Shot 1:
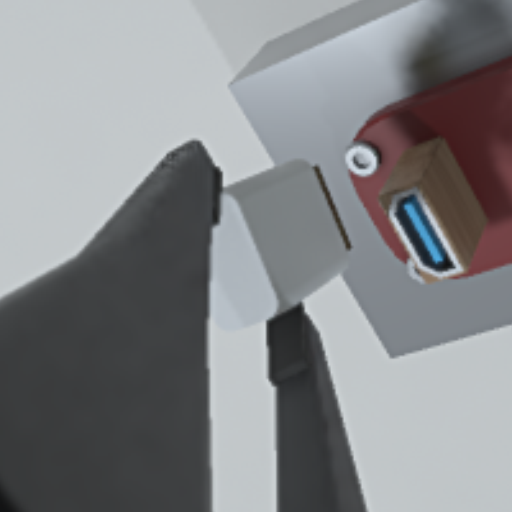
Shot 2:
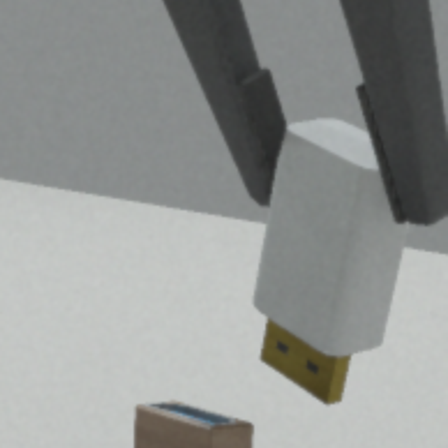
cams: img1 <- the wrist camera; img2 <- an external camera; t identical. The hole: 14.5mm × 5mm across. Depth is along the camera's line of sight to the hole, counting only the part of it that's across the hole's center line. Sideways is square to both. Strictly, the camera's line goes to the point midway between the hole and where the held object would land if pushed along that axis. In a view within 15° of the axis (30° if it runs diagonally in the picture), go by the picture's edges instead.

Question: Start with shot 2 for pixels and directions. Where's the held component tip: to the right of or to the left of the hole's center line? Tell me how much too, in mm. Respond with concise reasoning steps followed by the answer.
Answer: Tip at [304, 380], hole at [193, 413]
Gap along the axis ≈ 6.5 mm
Pushed straight in, it lands at [302, 424]
Its miss has a component of 109.4 px right
Scale that way ≈ 7.14 px/mm
Offset = 109.4 / 7.14 = 15.3 mm
=> 15.3 mm right

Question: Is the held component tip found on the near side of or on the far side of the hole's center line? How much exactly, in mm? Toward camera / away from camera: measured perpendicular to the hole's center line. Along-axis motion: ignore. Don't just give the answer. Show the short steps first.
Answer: Shot 2: tip at [304, 380], hole at [193, 413]
Shot 1: tip at [323, 210], hole at [422, 235]
Let g be the gap along the axis, d the offset away from shot 2's camera, and s the offset to the right in shot 2
s ≈ 15.3 mm
In shot 2 it looks 5.8 mm out along the axis: 0.98 g + 0.2 d - 0.01 s = 5.8
In shot 1 it looks 3.2 mm out along the axis: 0.57 g + 0.82 d + 0.1 s = 3.2
Solving: g = 6.6 mm, d = -2.5 mm
=> 2.5 mm to the near side

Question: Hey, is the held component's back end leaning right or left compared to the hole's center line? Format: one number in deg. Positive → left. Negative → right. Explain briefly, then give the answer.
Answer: Tip at [304, 380]
30 mm back along its center line: [342, 190]
If it were straight, that would be at [314, 172]
The difference has a component of 26.1 px right
At about 7.6 px/mm, that's 26.1 / 7.6 = 3.4 mm
Its back end leans asin(3.4 / 30) = 7° that way, so its tip points left
=> -7

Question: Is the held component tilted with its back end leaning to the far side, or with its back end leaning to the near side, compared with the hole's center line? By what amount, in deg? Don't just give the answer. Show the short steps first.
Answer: If it were straight, the held component would be seen about 80° from end-on
It's seen about 62° from end-on
Its back end leans 80 - 62 = 18° to the near side, so its tip points to the far side
=> 18° to the near side
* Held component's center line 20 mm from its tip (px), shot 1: [275, 236]
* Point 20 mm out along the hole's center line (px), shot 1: [388, 305]
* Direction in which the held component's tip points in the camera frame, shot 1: [0.40, -0.17, 0.90]
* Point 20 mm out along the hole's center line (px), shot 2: [198, 280]
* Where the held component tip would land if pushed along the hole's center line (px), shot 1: [336, 190]

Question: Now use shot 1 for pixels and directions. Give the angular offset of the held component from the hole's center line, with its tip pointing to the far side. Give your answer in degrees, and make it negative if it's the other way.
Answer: 17
